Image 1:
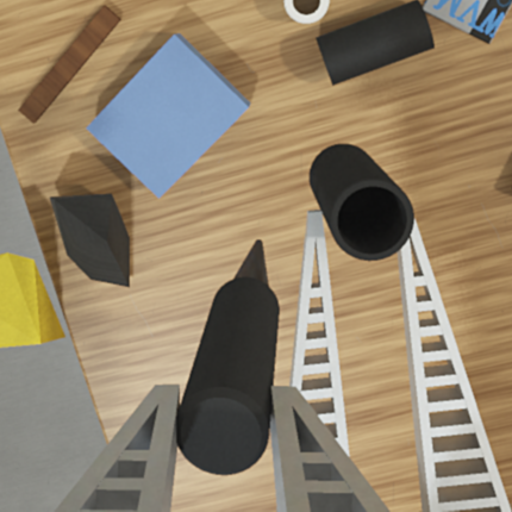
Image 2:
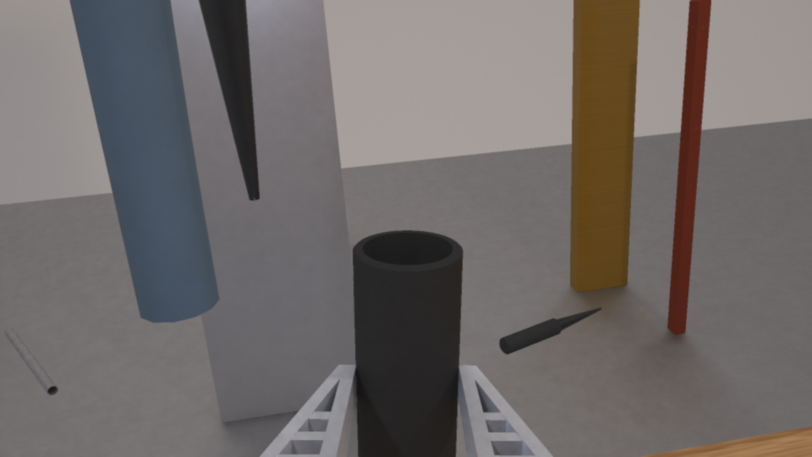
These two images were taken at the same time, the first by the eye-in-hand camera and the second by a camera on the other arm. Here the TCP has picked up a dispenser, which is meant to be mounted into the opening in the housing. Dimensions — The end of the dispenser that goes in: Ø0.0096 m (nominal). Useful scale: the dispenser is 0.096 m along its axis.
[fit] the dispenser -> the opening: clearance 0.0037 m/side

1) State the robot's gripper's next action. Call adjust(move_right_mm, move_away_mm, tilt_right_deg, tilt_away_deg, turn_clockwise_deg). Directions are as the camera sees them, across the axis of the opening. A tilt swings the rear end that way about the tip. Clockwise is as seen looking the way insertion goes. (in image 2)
adjust(27.8, -3.6, 5, -1, 0)
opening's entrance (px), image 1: (372, 220)
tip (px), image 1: (258, 243)
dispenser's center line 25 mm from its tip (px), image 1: (252, 274)
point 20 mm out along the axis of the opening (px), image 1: (386, 241)
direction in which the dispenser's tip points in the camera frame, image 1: [0.09, -0.20, 0.98]
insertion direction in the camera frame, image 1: [0.00, -0.20, 0.98]
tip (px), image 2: (254, 199)
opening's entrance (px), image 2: (407, 247)
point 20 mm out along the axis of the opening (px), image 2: (408, 142)
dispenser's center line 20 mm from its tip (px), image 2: (236, 88)
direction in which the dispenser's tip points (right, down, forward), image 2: [0.08, 0.94, 0.32]
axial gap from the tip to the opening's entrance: 9.4 mm
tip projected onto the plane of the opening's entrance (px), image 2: (258, 247)
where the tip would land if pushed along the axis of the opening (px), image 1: (257, 233)
